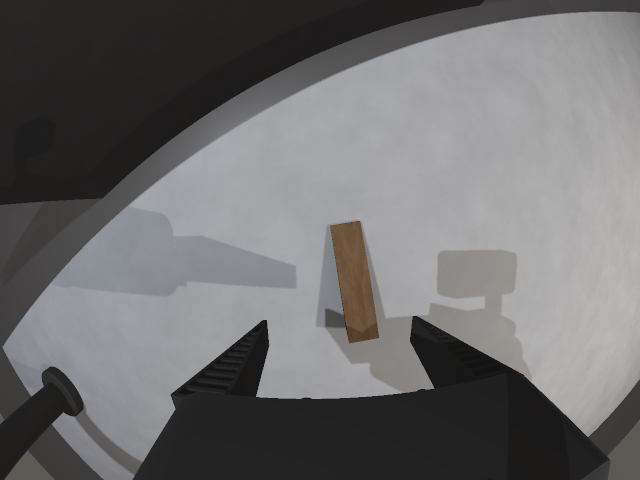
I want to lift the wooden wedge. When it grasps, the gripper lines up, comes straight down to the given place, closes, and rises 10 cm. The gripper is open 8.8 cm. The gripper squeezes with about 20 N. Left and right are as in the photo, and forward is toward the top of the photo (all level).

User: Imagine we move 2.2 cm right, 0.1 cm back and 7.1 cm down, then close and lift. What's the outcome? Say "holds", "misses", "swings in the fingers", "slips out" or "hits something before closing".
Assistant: holds
